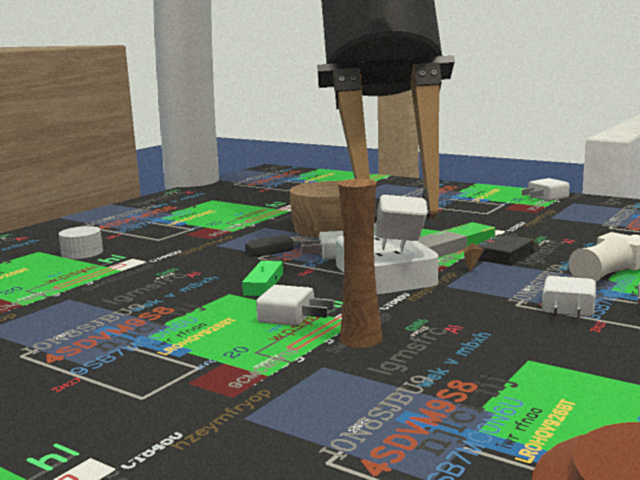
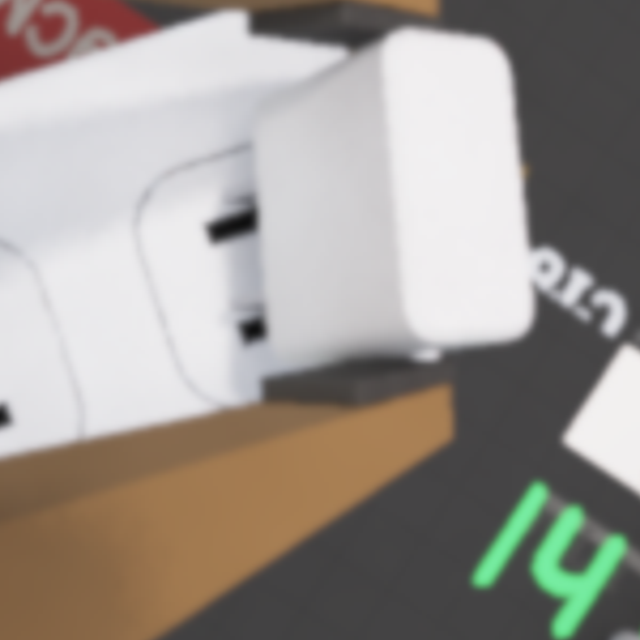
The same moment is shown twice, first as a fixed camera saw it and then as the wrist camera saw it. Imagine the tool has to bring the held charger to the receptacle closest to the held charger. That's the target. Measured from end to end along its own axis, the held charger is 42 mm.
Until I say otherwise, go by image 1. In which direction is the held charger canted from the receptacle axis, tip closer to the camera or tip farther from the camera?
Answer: Farther
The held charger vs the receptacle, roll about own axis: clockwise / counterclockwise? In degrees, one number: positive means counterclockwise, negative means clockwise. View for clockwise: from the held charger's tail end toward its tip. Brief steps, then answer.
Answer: Across its tip, its midline runs from [381, 247] to [402, 248]
Matched to the receptacle, that would run from [382, 249] to [401, 246]
So it's rolled about 16° clockwise
=> -16
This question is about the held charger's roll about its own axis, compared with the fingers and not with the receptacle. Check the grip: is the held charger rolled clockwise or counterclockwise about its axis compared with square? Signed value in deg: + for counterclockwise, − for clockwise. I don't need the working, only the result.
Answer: -3
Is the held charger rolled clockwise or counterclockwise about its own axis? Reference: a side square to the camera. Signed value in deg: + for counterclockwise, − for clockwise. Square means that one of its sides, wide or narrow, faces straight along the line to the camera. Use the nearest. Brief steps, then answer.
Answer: Across its tip, its midline runs from [381, 247] to [402, 248]
Square to the camera, that would run from [381, 245] to [402, 250]
So it's rolled about 15° counterclockwise
=> 15
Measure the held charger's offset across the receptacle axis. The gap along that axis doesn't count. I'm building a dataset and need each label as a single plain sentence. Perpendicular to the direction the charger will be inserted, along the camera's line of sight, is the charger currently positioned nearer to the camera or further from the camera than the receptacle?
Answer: It is positioned further from the camera.
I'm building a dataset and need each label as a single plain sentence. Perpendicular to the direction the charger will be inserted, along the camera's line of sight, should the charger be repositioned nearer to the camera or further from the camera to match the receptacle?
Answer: It should be repositioned nearer to the camera.
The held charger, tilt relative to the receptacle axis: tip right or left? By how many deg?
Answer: 11 degrees left
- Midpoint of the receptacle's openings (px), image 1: [388, 253]
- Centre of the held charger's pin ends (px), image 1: [392, 247]
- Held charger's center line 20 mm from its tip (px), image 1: [397, 227]
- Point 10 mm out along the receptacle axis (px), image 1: [387, 239]
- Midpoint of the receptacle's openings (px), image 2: [254, 274]
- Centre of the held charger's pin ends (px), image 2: [245, 252]
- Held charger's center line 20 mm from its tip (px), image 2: [338, 222]
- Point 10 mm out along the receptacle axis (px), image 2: [252, 276]
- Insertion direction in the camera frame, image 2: [-0.10, 0.03, 0.99]
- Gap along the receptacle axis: 3.6 mm
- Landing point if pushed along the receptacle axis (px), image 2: [246, 252]
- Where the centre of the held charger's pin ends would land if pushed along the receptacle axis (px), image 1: [392, 252]
